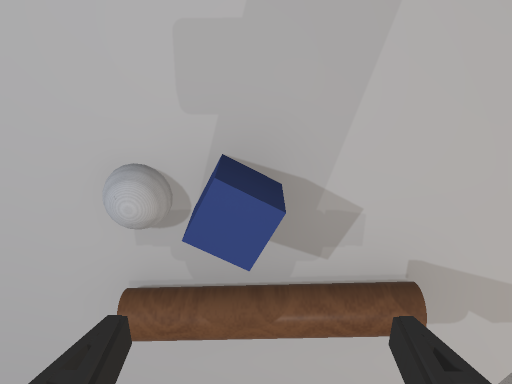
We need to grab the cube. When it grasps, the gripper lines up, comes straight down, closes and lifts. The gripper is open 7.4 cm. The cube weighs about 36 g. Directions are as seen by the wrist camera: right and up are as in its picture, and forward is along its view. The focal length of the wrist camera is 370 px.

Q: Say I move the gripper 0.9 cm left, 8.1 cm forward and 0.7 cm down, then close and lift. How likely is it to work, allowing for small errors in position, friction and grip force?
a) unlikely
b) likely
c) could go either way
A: a

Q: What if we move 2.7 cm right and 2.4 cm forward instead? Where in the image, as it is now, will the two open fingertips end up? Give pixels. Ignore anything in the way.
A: [229, 303] and [441, 304]

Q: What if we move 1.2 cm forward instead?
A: [143, 315] and [376, 315]

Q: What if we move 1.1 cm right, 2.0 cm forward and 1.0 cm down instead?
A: [183, 335] and [402, 336]
